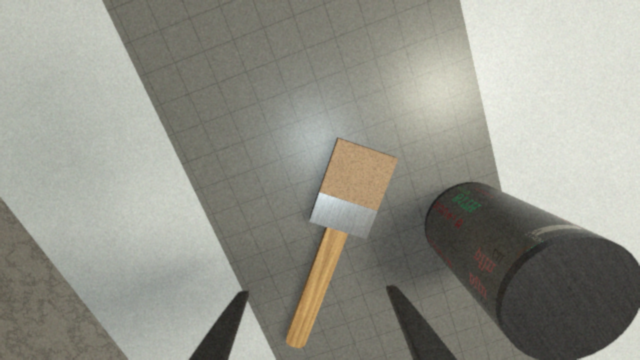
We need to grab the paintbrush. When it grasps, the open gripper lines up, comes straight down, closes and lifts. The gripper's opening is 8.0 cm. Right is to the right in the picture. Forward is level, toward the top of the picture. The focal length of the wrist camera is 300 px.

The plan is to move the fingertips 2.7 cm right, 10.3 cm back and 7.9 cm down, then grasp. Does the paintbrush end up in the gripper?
No.
